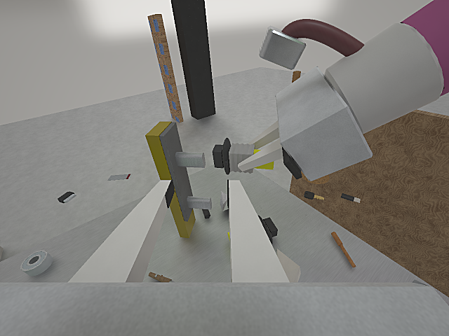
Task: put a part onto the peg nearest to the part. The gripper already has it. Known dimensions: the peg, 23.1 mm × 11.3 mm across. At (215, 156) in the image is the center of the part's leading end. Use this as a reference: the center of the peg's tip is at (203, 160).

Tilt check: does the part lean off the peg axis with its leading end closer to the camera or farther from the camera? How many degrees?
3 deg farther

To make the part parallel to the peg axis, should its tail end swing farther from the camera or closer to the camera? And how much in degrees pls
3 deg farther

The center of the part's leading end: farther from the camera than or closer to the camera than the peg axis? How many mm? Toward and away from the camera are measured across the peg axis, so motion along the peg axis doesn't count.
Unclear from this view: somewhere between 7.0 mm closer and 14.0 mm farther. A closer look or another angle would help.

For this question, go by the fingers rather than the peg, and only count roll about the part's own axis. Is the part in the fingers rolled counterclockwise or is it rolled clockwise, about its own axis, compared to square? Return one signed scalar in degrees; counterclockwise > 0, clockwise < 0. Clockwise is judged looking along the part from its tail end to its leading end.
0

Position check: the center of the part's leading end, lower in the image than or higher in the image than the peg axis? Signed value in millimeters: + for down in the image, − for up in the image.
-6.4

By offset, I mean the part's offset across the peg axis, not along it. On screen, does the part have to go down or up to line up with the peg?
Down

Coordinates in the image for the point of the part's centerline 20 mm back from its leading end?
(228, 157)

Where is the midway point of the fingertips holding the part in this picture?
(240, 160)

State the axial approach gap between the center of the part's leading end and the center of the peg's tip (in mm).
13.7

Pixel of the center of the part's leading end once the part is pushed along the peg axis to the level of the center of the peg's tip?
(205, 155)

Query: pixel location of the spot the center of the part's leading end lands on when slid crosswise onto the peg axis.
(213, 160)
